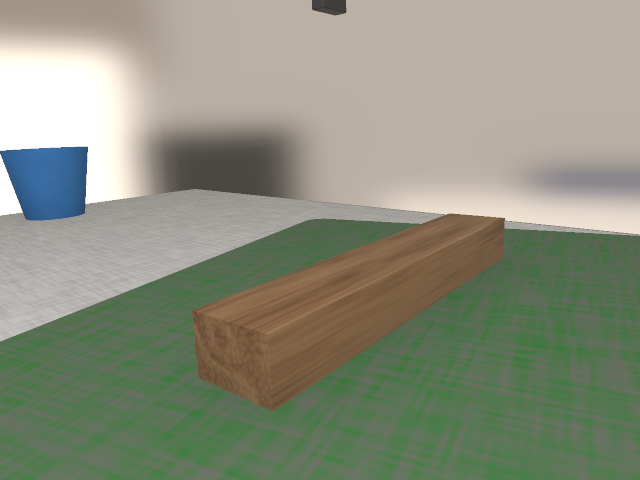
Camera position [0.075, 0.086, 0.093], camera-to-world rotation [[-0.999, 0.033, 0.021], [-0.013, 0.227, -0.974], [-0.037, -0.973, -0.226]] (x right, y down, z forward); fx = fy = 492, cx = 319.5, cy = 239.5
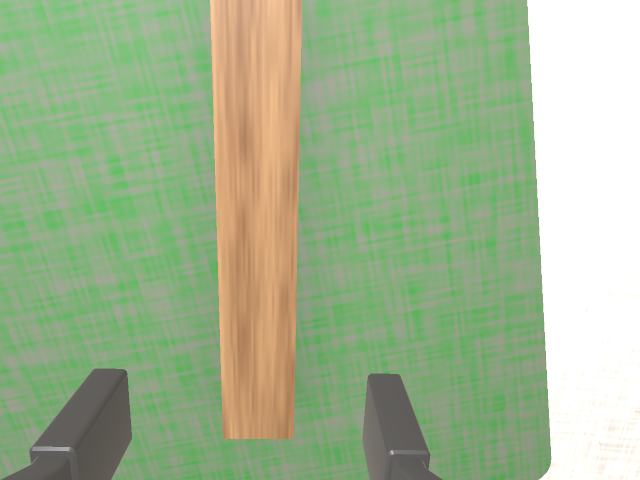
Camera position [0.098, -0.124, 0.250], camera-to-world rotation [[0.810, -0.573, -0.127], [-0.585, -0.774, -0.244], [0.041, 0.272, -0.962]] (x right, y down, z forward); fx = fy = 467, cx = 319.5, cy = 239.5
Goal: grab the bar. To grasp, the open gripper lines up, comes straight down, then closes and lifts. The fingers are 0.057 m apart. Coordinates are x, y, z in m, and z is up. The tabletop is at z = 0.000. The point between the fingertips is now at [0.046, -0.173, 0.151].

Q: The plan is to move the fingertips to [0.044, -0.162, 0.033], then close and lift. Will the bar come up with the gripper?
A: No.

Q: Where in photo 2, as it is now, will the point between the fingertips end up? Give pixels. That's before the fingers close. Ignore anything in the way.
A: [256, 243]

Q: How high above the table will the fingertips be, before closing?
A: 0.033 m

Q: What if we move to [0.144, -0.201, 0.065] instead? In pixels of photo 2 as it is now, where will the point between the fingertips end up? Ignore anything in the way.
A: [502, 198]

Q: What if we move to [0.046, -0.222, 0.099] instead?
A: [343, 410]
